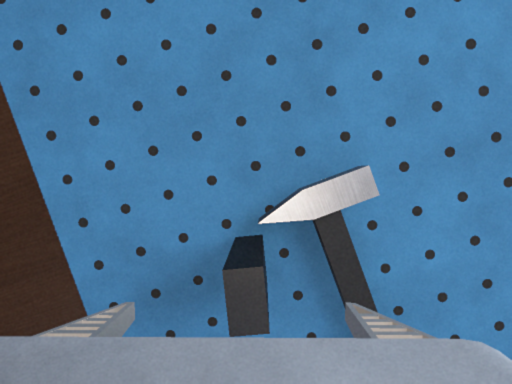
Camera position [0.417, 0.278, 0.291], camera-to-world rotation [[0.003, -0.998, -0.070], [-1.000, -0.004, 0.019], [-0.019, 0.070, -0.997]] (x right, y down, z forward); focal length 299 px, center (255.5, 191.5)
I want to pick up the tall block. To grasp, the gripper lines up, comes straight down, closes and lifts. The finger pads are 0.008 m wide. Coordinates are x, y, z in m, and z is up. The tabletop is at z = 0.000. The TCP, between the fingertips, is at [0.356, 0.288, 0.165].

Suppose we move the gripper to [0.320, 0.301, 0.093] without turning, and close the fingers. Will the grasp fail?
No

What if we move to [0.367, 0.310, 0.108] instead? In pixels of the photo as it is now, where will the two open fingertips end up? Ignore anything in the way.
[137, 250] and [285, 250]

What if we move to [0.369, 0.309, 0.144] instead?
[110, 265] and [292, 265]

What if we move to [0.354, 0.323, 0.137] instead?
[91, 289] and [263, 289]
